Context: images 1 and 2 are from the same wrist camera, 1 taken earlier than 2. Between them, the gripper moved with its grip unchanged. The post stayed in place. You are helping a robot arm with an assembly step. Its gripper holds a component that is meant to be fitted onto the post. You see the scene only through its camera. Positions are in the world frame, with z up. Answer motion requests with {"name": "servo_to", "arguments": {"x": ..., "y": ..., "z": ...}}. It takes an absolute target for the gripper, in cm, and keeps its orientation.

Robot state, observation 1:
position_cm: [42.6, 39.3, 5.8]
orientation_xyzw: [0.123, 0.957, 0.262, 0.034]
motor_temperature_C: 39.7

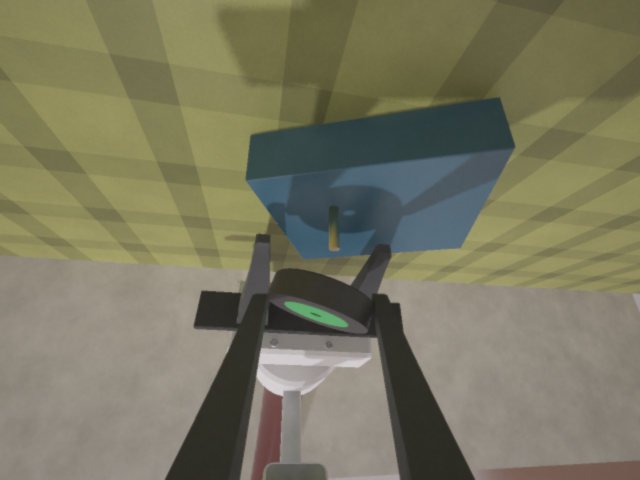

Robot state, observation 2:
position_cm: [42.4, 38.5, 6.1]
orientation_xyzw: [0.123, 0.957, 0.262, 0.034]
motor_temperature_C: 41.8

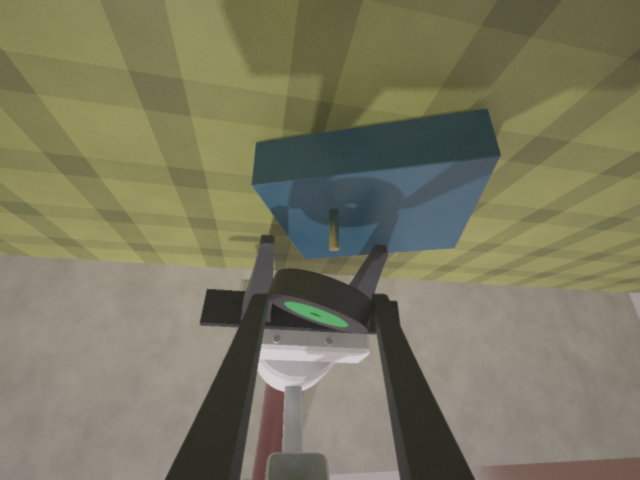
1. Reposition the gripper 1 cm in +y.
{"name": "servo_to", "arguments": {"x": 42.4, "y": 39.5, "z": 6.1}}
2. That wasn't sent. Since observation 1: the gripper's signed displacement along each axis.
[-0.2, -0.8, 0.3]
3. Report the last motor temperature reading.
41.8 C
